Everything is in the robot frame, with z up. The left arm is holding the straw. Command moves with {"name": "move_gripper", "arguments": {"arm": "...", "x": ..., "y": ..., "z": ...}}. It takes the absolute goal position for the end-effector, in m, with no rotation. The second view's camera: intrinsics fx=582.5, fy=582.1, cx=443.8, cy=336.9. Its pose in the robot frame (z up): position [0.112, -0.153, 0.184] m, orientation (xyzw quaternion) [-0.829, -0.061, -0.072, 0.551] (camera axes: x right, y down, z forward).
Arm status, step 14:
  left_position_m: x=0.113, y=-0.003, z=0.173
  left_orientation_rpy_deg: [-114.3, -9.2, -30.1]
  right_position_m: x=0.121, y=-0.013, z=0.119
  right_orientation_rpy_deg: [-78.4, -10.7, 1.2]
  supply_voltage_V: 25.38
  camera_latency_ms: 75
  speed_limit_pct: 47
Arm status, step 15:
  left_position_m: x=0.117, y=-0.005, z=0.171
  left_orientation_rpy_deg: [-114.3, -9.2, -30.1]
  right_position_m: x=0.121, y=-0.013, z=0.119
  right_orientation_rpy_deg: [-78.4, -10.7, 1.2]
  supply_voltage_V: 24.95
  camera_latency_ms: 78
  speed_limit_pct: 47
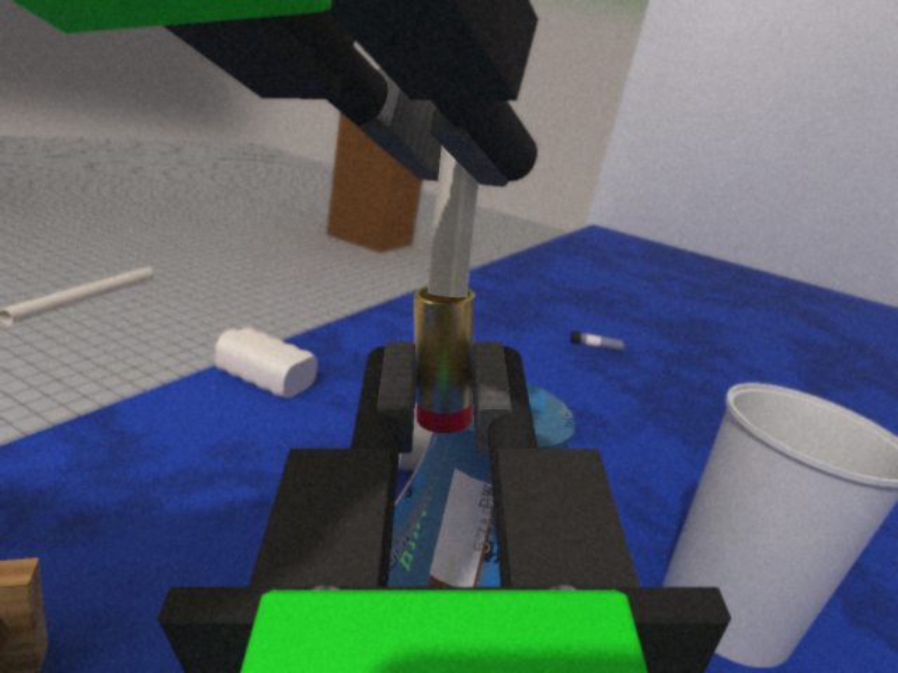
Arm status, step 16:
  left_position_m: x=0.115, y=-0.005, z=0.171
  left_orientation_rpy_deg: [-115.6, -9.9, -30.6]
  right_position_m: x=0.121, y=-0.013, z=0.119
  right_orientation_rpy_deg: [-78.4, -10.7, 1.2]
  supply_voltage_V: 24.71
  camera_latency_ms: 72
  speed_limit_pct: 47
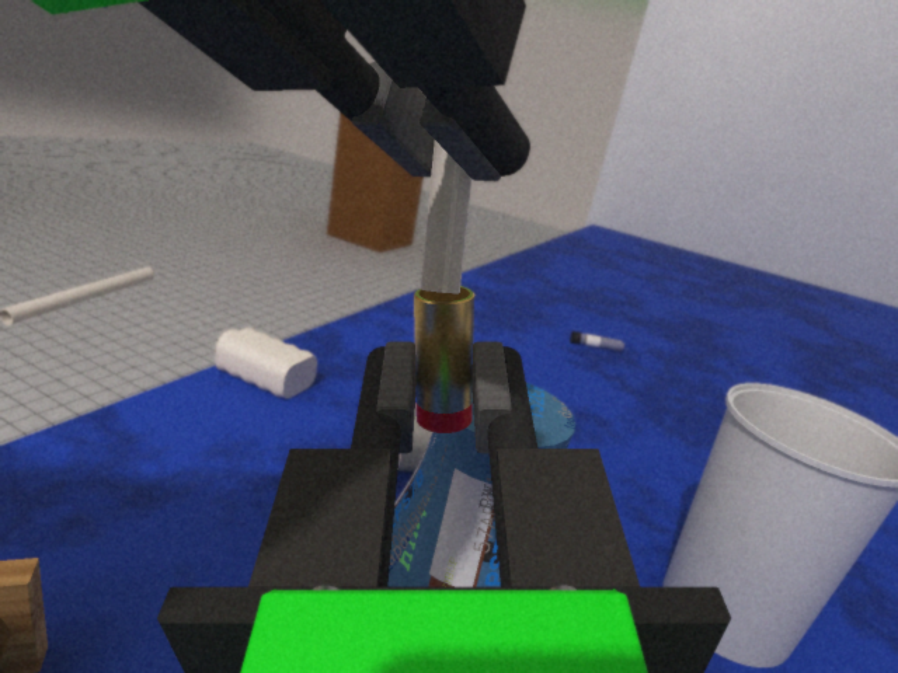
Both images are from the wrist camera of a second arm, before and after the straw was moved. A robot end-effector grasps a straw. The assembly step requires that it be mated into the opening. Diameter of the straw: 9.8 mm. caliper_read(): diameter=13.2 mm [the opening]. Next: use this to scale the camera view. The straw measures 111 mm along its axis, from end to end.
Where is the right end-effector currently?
x=0.121, y=-0.013, z=0.119
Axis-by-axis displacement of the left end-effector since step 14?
x=0.002, y=-0.002, z=-0.002
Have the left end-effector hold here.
{"name": "move_gripper", "arguments": {"arm": "left", "x": 0.115, "y": -0.005, "z": 0.171}}
